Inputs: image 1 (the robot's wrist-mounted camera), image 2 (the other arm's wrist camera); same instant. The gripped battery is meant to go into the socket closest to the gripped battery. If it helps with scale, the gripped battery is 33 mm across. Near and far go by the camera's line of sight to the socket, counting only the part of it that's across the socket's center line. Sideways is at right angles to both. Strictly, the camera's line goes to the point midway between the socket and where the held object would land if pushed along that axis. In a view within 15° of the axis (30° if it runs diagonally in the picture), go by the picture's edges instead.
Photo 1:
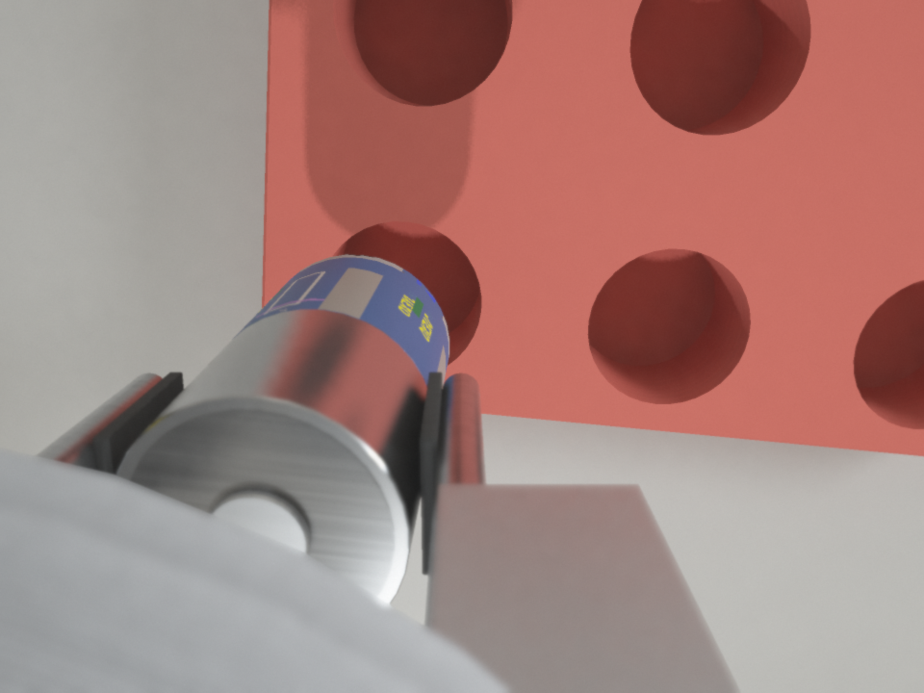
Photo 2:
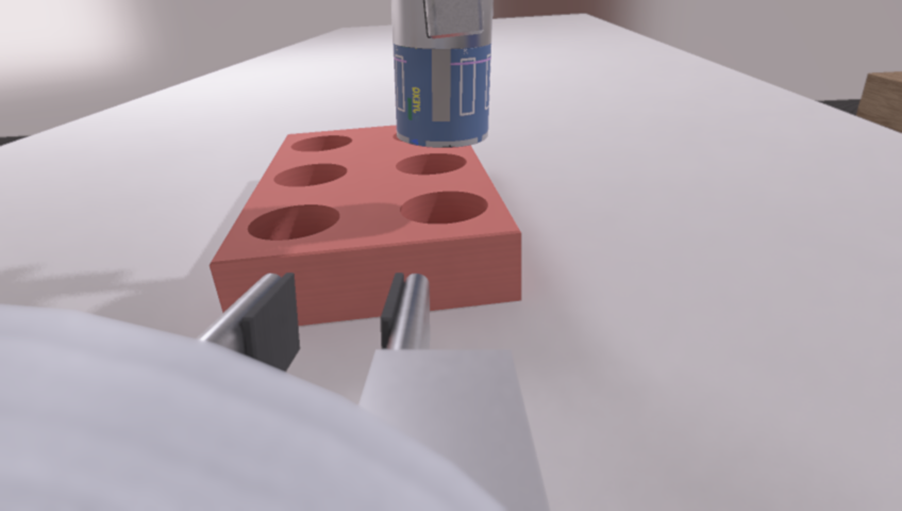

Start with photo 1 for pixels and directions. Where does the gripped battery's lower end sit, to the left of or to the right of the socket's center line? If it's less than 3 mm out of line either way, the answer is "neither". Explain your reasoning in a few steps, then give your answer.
Tip at (358,343), socket at (400,302)
Gap along the axis ≈ 29.5 mm
Pushed straight in, it lands at (377,303)
Its miss has a component of 20.4 px to the left
Scale that way ≈ 4.68 px/mm
Offset = 20.4 / 4.68 = 4.4 mm
Answer: Left
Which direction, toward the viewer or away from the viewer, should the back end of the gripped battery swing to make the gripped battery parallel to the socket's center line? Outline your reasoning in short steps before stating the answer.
If it were straight, the gripped battery would be seen about 19° from end-on
It's seen about 23° from end-on
Its back end leans 23 - 19 = 4° away from the viewer, so its tip points toward the viewer
Answer: Toward
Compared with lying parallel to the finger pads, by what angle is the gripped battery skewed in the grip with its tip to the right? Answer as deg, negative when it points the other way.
3
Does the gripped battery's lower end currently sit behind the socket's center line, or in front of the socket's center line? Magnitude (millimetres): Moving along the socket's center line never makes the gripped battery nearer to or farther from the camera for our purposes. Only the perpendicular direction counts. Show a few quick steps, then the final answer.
Photo 1: tip at (358,343), socket at (400,302)
Photo 2: tip at (442,135), socket at (444,206)
Let g be the gap along the axis, d the offset away from photo 1's camera, and s the offset to the right in photo 1
s ≈ -4.4 mm
In photo 1 it looks 9.6 mm out along the axis: 0.26 g + 0.97 d + 0.05 s = 9.6
In photo 2 it looks 25.6 mm out along the axis: 0.93 g - 0.09 d + 0.36 s = 25.6
Solving: g = 29.4 mm, d = 2.2 mm
Answer: Behind, 2.2 mm
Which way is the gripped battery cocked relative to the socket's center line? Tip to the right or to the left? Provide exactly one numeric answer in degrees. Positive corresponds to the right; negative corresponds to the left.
1
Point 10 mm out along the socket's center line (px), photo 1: (396,314)
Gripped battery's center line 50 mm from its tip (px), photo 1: (285,484)
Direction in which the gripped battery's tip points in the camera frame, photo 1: [0.06, -0.35, 0.94]
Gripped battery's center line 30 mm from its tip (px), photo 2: (442,46)
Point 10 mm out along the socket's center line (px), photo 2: (442,182)
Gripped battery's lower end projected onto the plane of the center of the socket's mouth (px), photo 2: (447,210)
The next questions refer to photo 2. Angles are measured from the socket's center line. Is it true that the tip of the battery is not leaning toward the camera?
Yes
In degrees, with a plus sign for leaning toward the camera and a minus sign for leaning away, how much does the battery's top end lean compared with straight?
+2°
